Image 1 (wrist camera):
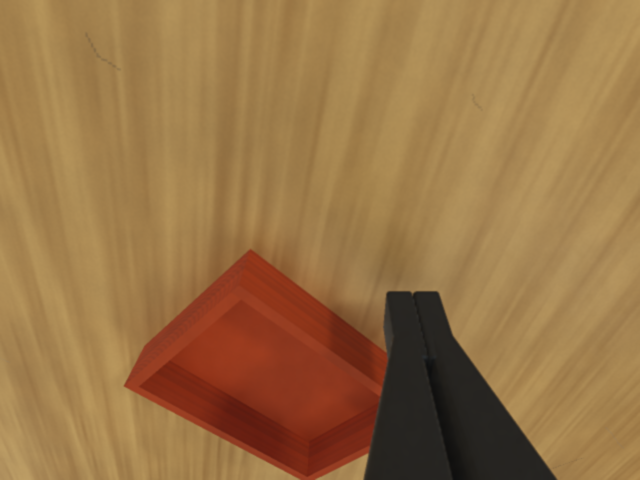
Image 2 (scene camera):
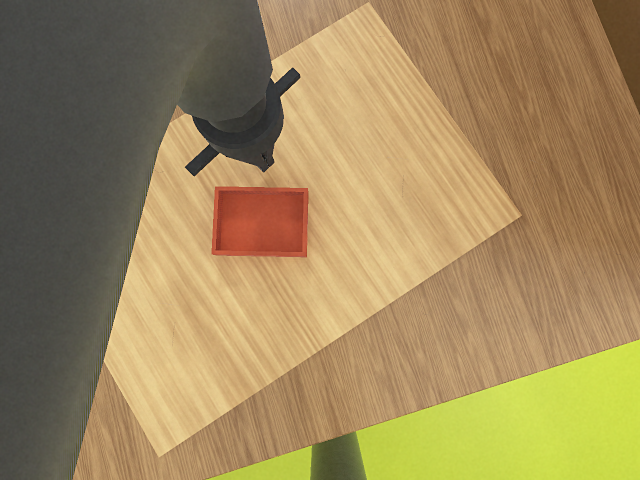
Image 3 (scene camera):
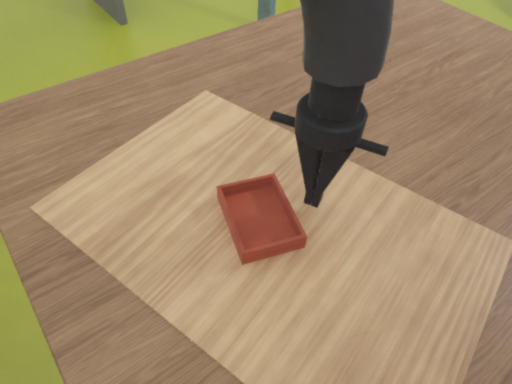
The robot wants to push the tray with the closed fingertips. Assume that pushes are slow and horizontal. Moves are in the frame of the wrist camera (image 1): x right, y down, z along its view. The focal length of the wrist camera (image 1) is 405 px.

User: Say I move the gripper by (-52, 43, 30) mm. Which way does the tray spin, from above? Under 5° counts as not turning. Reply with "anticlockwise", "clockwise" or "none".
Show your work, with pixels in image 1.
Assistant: The push goes from (410, 310) to (264, 404).
In image 1, it goes mostly left.
The center of mass is at (283, 375). Projected to the push's height, it's at (281, 392).
The push's line passes through the center of mass.
Pushing left, through the center of mass, slides it with almost no turn.
Answer: none

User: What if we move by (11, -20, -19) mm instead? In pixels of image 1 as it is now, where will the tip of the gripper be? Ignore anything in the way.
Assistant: (463, 249)

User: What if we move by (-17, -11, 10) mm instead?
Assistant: (353, 274)
